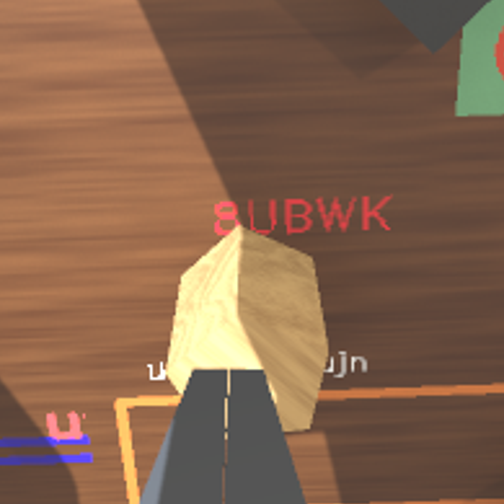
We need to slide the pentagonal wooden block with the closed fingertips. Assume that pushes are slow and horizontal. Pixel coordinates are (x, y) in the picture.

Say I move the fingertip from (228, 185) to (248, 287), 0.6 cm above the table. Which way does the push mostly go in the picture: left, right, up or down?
down

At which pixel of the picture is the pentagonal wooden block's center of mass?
(250, 328)

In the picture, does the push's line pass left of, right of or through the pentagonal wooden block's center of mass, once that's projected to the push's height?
Through it

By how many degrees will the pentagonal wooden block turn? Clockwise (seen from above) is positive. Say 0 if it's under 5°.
0
